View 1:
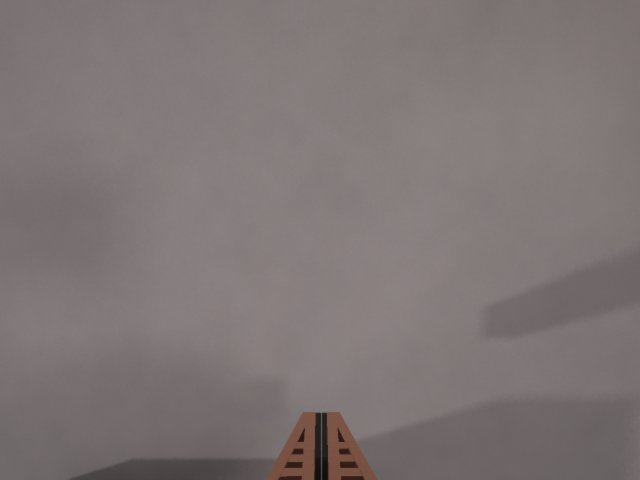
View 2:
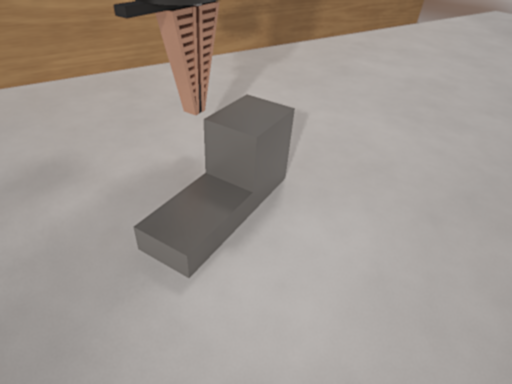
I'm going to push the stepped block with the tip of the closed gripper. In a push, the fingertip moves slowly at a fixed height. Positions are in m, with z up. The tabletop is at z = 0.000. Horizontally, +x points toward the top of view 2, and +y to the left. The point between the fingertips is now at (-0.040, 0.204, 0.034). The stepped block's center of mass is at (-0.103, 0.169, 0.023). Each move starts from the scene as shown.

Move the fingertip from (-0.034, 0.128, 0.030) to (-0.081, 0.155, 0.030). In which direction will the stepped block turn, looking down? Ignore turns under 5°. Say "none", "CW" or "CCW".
none

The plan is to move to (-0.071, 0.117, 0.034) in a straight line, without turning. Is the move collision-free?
No

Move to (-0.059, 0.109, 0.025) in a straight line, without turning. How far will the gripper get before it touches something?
About 0.040 m
